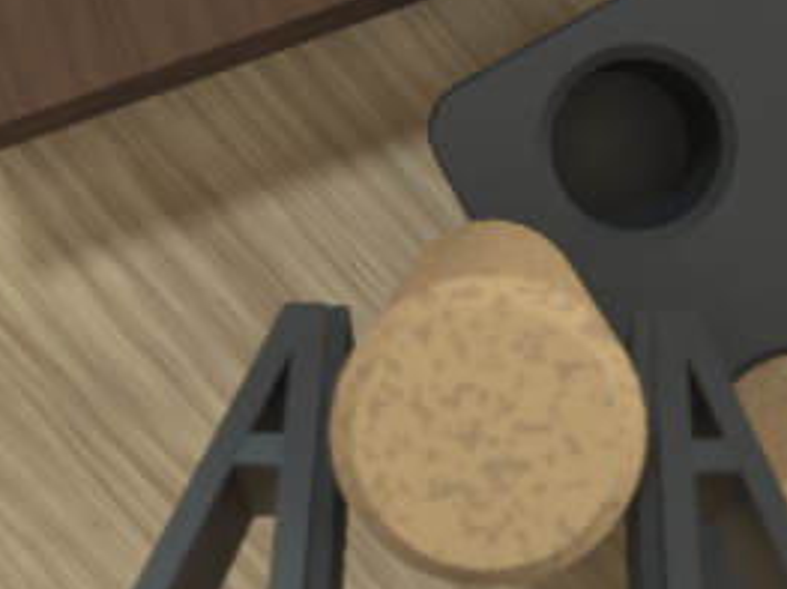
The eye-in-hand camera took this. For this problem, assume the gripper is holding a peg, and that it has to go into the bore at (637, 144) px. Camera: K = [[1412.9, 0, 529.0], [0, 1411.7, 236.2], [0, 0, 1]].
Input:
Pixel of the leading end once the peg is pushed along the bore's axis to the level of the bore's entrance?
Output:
[491, 299]
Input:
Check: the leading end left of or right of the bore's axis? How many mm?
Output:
21.2 mm left
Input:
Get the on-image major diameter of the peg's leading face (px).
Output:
151
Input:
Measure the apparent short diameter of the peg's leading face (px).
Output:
148
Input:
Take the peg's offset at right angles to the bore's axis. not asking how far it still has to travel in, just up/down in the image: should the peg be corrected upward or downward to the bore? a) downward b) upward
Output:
b
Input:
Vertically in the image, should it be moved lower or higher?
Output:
Higher
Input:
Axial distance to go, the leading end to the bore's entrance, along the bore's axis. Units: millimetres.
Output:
Unclear when looking along the axis: probably 9 to 30 mm. A side view would settle it.
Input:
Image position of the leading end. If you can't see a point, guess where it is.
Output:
[490, 309]
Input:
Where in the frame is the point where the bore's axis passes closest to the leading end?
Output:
[646, 144]
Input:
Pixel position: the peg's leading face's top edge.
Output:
[490, 234]
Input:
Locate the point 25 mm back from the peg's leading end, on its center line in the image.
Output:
[490, 333]
